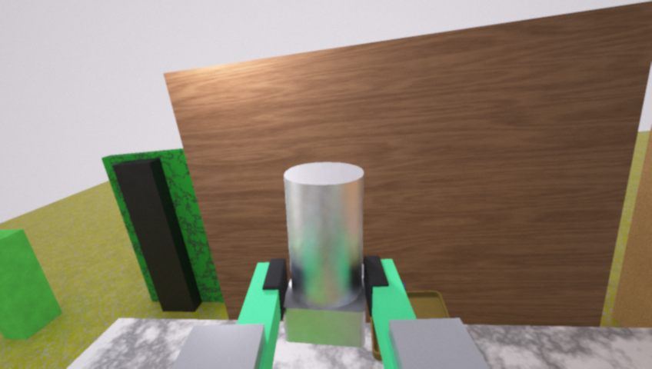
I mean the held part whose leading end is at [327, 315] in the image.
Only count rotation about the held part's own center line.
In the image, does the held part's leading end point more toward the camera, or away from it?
Away
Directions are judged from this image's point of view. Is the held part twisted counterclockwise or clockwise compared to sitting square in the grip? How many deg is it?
Clockwise, 7.0 deg
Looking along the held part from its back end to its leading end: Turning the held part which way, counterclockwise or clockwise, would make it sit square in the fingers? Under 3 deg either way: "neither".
Counterclockwise
